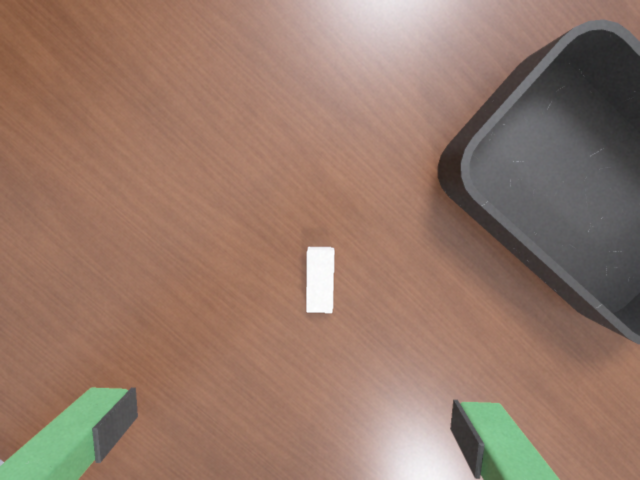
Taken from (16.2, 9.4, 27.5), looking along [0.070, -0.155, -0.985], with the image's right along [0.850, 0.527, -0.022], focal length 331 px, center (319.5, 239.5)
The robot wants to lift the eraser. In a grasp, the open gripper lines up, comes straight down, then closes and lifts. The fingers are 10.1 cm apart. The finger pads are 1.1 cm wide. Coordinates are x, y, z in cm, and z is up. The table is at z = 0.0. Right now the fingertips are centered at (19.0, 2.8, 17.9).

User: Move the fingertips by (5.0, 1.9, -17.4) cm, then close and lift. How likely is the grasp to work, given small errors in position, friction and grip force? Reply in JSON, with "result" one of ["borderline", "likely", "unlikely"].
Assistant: {"result": "unlikely"}
